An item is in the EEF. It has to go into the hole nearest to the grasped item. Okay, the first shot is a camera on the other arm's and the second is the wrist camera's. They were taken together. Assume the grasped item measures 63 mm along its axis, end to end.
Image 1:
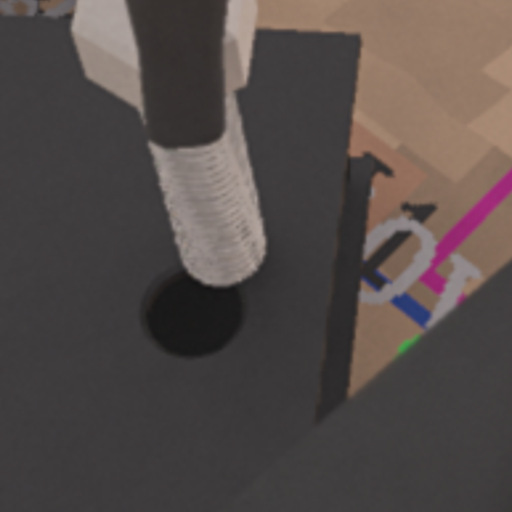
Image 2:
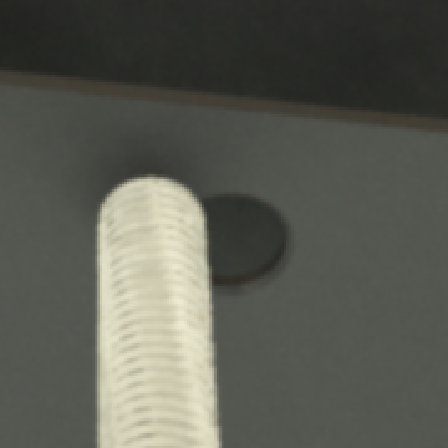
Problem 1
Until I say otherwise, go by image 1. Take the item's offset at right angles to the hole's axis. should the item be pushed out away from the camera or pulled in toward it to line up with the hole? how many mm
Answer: pulled in toward the camera, 8 mm
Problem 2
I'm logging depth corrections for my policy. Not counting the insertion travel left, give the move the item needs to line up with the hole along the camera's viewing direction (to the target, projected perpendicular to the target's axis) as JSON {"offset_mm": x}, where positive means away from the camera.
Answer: {"offset_mm": -8}
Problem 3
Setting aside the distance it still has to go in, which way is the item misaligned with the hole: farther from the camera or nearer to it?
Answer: Farther
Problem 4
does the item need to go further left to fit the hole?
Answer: yes
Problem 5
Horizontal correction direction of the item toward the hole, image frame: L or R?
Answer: L
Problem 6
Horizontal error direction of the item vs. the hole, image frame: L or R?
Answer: R
